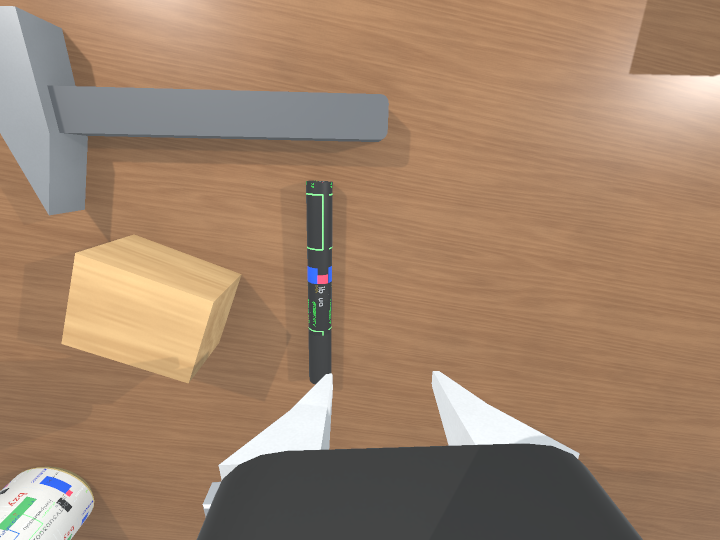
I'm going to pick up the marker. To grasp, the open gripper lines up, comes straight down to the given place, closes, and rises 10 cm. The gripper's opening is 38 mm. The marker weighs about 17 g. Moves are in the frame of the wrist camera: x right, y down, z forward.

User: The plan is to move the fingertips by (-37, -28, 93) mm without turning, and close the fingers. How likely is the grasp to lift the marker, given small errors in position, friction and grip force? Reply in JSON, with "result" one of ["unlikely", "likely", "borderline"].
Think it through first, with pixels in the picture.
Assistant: Open fingertips: (290, 290) and (346, 289)
Their height above the table: 6 mm
Way in: clear.
The fingers overlap it by 10 mm from their tips.
Width at the pads: 15 mm
Once gripped, the pads press on it head-on.
Weight: about 17 g
Center of mass: (319, 290), 0 mm horizontally from the middle of where it's gripped
The pads can hold that.
Answer: {"result": "likely"}
